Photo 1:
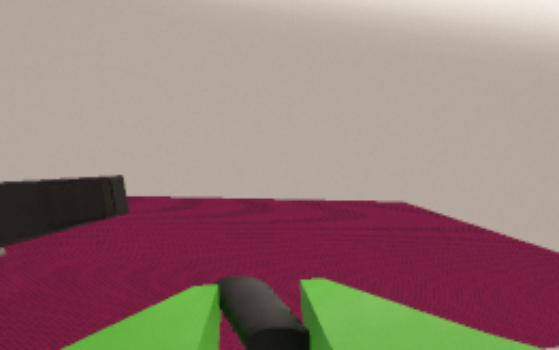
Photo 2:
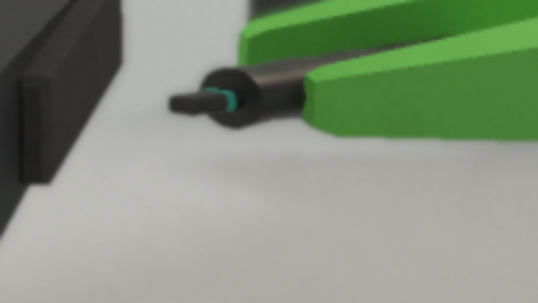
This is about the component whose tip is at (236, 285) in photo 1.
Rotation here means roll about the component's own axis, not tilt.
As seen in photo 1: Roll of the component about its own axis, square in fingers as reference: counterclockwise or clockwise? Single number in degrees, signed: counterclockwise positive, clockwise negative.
-11
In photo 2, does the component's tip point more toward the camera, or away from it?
Toward
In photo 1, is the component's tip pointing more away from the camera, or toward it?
Away
